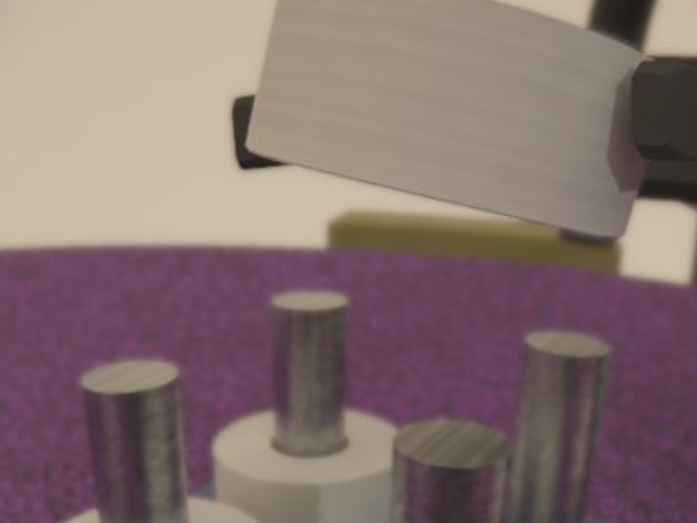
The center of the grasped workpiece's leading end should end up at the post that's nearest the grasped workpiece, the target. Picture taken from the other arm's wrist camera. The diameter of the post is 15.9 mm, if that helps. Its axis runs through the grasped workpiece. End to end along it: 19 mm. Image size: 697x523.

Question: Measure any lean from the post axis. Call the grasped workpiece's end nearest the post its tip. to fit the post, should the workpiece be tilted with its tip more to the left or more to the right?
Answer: right
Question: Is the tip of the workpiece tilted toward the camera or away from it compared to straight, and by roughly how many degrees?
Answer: Toward the camera, 2°
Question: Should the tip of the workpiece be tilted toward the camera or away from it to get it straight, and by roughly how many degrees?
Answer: Away from the camera, 2°
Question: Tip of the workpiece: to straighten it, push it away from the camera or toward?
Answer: Away
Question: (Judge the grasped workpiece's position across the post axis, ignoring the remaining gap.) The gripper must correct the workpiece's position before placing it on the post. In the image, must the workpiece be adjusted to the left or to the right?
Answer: To the right
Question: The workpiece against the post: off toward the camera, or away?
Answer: toward the camera
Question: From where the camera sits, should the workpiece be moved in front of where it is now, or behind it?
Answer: behind
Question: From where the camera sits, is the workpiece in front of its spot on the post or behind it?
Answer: in front
